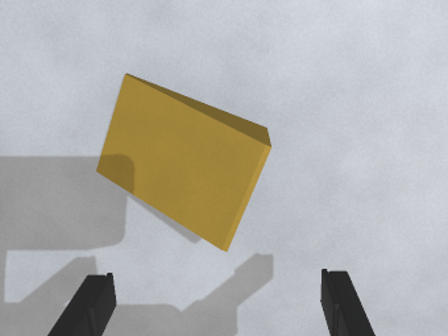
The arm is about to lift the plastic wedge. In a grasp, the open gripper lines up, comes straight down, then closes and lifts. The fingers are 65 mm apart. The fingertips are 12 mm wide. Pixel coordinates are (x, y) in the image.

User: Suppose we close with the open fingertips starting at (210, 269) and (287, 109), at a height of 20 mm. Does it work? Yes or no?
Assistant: Yes
